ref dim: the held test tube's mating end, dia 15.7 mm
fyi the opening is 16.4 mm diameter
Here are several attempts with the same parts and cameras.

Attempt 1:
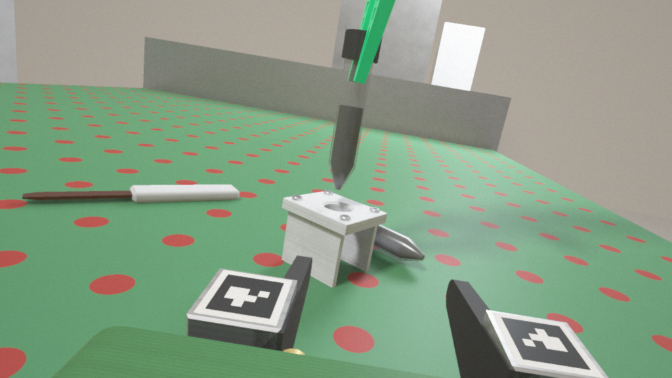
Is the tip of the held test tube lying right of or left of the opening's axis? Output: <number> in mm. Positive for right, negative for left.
-2.0
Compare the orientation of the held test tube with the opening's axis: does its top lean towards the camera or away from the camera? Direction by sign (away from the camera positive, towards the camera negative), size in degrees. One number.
0
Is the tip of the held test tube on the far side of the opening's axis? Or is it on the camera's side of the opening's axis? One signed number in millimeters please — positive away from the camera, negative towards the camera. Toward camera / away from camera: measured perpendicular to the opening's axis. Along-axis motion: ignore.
4.0

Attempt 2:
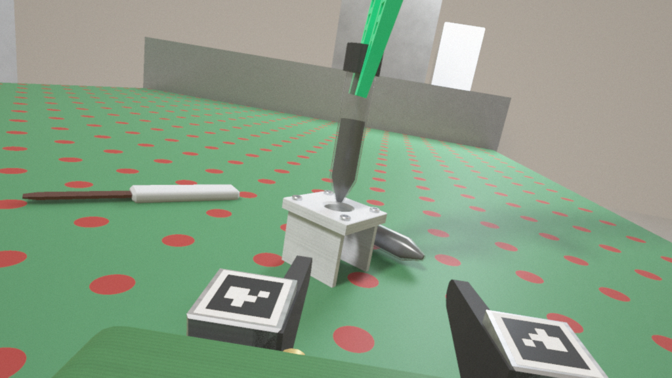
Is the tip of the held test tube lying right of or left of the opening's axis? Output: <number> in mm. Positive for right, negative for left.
0.0
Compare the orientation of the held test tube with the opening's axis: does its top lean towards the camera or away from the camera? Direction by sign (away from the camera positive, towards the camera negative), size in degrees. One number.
0
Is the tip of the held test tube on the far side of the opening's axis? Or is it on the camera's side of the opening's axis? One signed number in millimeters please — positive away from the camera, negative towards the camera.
0.0

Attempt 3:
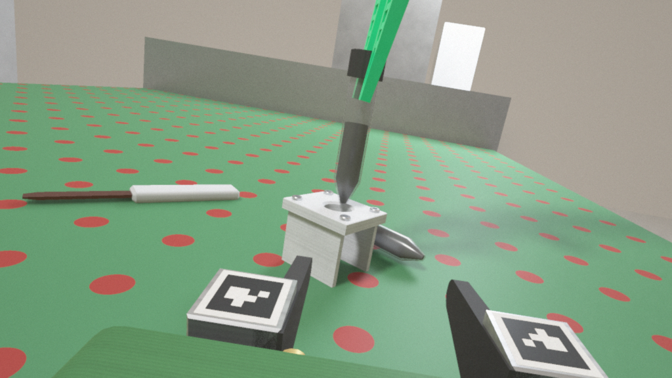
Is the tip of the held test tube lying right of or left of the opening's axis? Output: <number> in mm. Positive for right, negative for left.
2.3
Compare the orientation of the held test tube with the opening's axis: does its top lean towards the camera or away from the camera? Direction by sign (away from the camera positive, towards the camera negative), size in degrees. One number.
0
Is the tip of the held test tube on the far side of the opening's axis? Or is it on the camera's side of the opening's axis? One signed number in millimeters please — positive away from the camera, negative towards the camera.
5.8

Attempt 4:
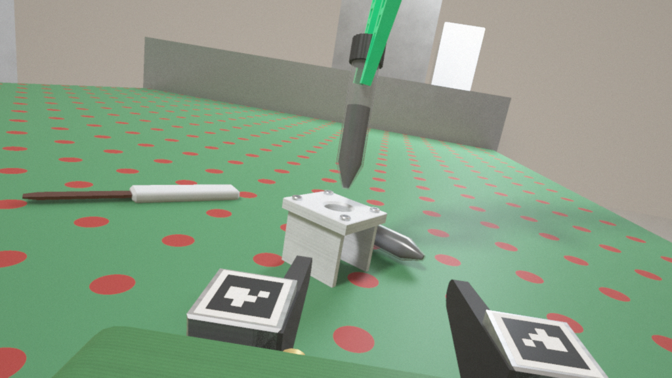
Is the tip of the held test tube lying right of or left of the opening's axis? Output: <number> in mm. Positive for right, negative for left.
2.4
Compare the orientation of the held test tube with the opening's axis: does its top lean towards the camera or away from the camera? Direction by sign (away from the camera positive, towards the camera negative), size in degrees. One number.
14
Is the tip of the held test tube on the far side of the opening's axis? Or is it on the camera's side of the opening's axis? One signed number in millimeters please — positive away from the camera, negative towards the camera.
0.5
